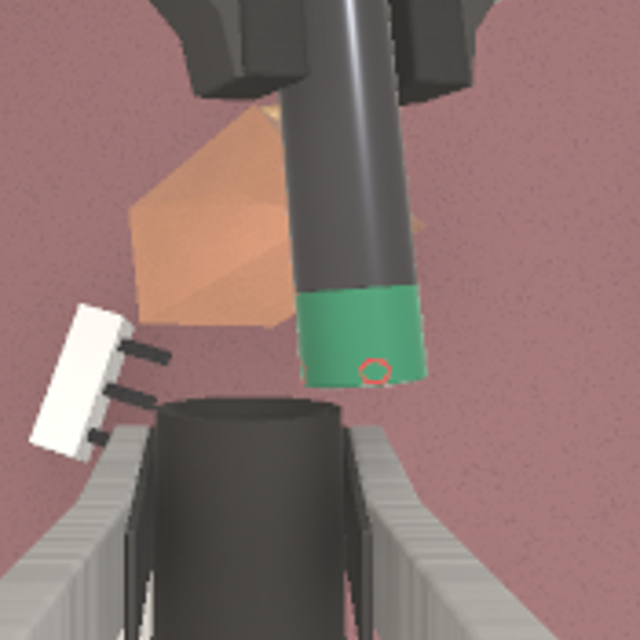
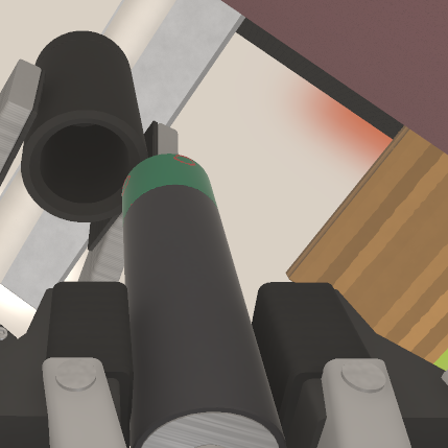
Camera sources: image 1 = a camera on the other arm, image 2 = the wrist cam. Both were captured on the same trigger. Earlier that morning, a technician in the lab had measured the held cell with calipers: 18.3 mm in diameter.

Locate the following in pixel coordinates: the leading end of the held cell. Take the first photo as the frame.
(364, 382)
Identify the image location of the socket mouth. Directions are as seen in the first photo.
(248, 407)
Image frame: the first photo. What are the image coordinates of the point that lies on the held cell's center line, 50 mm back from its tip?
(333, 44)
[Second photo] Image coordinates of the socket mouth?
(85, 169)
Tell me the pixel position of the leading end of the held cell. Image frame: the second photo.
(166, 193)
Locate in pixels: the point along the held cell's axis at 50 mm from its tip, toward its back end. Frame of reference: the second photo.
(193, 368)
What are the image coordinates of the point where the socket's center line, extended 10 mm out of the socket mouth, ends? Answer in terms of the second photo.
(85, 196)
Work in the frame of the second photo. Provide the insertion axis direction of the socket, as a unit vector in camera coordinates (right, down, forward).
[-0.02, -0.62, 0.78]
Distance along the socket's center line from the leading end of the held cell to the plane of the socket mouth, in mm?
3 mm
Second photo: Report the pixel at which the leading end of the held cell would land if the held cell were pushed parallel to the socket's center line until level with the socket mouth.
(164, 185)
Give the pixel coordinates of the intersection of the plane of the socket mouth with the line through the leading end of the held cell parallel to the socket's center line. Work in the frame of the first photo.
(365, 404)
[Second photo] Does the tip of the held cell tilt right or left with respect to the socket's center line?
right
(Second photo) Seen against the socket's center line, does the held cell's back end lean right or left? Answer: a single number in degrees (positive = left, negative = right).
2
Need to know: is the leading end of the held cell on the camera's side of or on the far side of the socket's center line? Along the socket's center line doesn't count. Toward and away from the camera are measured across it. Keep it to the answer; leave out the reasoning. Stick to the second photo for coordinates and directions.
far side
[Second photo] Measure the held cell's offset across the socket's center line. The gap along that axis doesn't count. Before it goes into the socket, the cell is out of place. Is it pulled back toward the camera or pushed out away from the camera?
Pushed out
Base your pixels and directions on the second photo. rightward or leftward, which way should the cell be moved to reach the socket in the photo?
leftward
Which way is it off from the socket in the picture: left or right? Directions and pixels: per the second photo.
Right
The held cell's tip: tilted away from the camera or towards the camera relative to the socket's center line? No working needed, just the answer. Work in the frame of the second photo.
away
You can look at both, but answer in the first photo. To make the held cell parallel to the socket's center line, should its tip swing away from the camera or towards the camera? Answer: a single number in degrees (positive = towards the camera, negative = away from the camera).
-2
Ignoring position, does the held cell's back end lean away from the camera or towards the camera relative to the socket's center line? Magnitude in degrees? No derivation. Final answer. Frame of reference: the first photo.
away, 2 degrees
